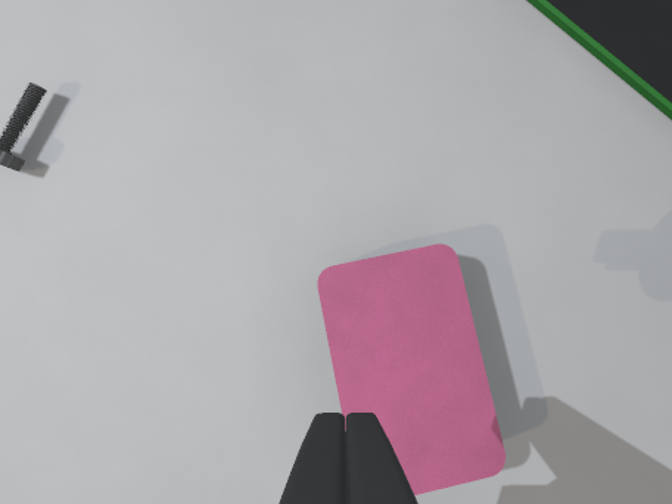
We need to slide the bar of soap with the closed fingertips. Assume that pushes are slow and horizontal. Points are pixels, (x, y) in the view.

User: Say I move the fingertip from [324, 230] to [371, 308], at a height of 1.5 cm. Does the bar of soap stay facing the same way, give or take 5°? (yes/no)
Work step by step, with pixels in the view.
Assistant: In the view, it goes mostly down.
The center of mass is at [404, 362].
The push's line passes through the center of mass.
Pushing down, through the center of mass, slides it with almost no turn.
Answer: yes
